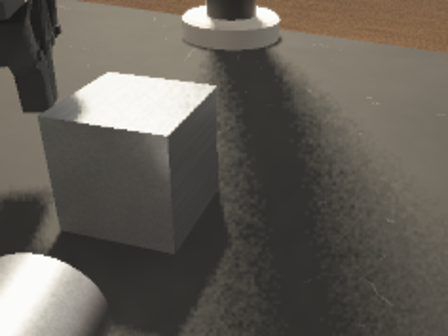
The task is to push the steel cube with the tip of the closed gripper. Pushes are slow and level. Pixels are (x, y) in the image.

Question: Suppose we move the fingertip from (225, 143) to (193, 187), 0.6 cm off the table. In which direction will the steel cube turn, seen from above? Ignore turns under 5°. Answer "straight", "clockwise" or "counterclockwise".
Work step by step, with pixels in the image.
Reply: In the image, it goes mostly down.
The center of mass is at (139, 157). Projected to the push's height, it's at (143, 197).
The push's line passes right of the center of mass.
Pushing down, right of the center of mass, turns it clockwise.
Answer: clockwise
